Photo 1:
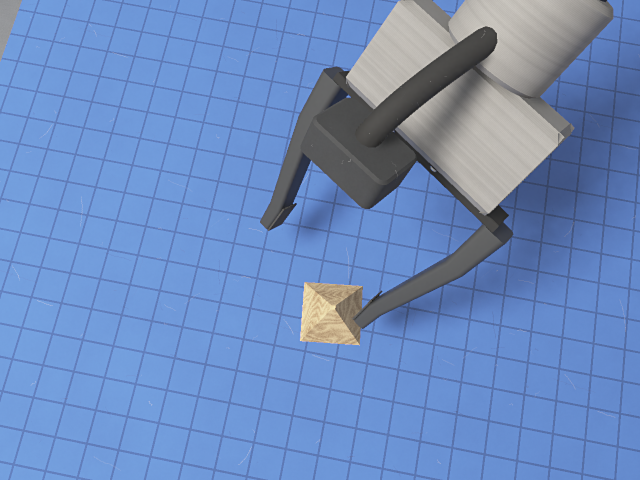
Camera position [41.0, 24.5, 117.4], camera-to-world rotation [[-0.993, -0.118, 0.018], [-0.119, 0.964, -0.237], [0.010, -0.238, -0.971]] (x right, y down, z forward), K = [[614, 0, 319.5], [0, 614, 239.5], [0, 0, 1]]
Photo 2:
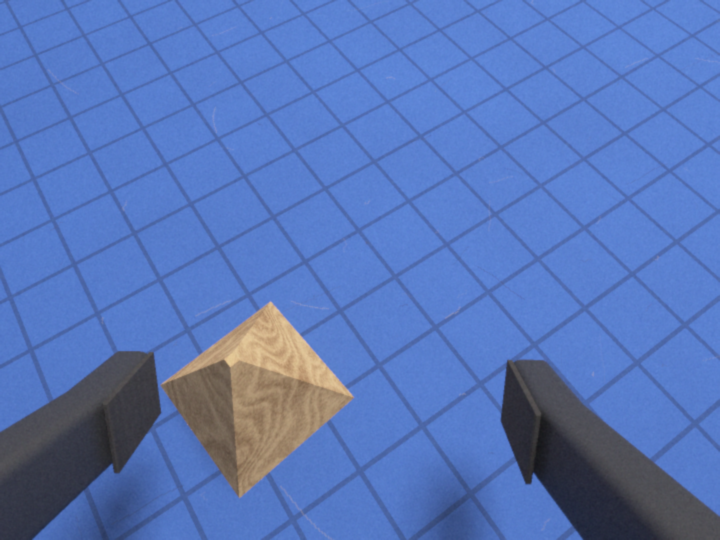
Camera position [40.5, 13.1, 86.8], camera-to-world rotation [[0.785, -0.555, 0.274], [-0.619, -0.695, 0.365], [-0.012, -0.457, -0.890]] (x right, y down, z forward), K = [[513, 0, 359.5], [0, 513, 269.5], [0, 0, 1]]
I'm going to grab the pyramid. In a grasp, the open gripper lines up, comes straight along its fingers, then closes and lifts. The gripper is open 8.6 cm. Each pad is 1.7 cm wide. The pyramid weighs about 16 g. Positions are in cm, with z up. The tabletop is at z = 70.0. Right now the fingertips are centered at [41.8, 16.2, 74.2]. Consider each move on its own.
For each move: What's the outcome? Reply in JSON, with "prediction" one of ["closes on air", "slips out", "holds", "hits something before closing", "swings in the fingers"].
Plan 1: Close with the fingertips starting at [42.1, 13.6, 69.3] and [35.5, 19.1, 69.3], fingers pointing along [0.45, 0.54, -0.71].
{"prediction": "hits something before closing"}
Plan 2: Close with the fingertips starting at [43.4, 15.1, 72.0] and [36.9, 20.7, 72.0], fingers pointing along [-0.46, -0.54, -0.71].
{"prediction": "slips out"}
